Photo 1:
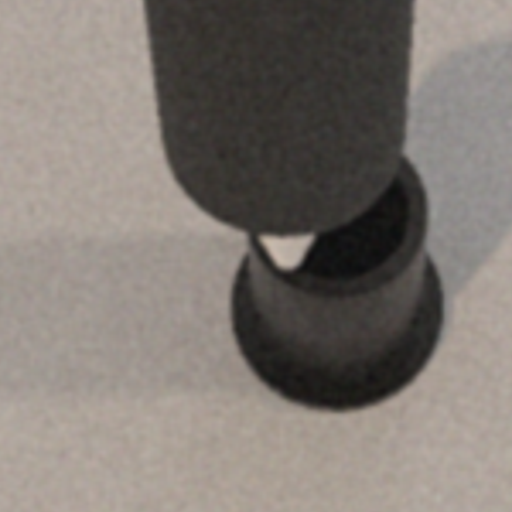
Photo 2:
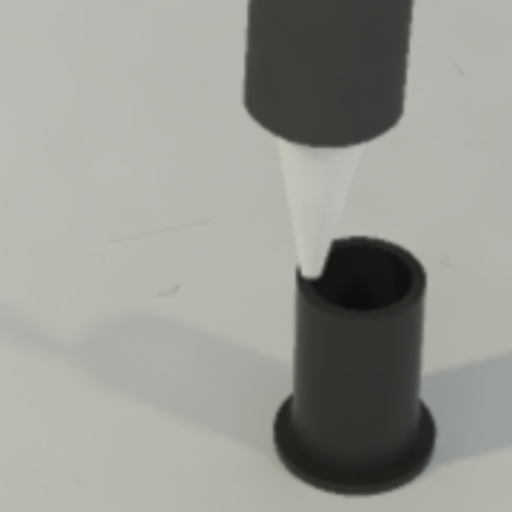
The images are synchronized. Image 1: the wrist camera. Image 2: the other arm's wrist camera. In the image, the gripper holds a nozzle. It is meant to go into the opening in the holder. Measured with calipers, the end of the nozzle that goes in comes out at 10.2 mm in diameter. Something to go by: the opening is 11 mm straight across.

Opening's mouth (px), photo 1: [336, 211]
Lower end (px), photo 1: [287, 255]
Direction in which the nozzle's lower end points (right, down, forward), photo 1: [-0.05, 0.36, 0.93]
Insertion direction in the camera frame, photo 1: [-0.04, 0.31, 0.95]
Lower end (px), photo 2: [311, 271]
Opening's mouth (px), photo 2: [361, 277]
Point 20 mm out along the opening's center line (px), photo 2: [367, 123]
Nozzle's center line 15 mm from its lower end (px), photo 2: [319, 152]
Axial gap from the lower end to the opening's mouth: 2.2 mm
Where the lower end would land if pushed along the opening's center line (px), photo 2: [310, 288]
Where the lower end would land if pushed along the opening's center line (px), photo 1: [288, 266]

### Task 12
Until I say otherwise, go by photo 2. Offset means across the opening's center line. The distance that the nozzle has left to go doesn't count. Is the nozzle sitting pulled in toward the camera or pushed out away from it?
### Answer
Pulled in toward the camera, 2.1 mm.

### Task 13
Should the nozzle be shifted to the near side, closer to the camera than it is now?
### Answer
No

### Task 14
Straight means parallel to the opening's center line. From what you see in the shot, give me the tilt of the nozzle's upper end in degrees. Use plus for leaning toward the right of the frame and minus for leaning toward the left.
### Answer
2°

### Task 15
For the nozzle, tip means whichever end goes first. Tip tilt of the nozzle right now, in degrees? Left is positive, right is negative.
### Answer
+2°

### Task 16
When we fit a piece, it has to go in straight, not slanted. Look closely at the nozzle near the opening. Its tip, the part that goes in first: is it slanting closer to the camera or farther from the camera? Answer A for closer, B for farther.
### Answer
A

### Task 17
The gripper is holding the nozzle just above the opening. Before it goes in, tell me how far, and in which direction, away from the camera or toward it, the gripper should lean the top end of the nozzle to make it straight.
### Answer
3 degrees, toward the camera
